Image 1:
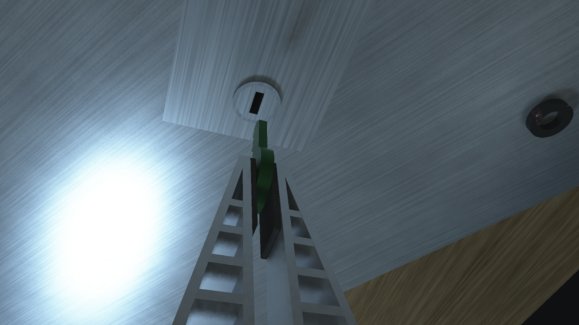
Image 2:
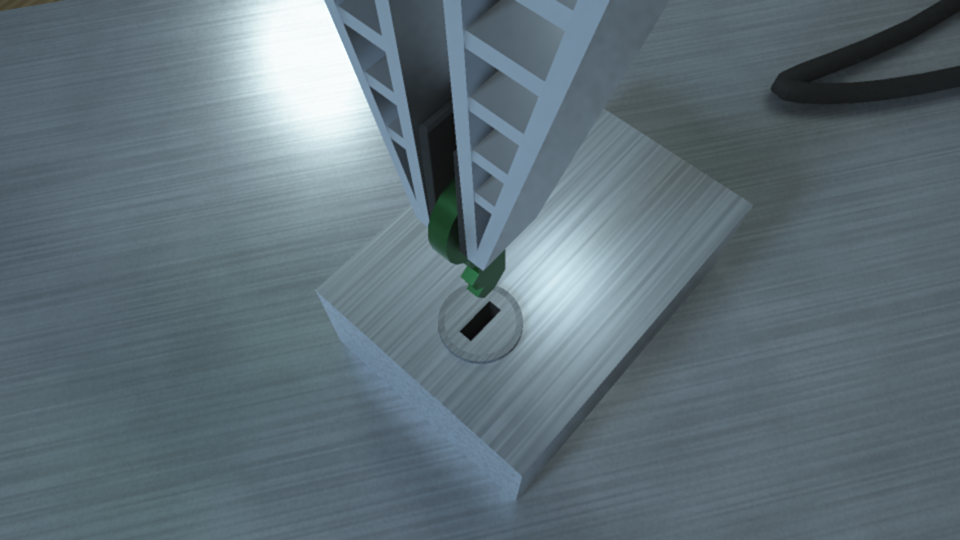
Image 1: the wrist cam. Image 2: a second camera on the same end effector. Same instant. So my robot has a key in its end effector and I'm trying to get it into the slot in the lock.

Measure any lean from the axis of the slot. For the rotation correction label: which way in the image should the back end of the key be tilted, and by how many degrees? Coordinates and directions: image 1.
Right, 2°
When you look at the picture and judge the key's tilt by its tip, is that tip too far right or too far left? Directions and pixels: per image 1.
The tip is too far right.
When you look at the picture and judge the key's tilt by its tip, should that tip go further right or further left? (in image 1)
The tip should go further left.
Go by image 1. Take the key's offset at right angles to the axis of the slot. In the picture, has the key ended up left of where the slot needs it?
No
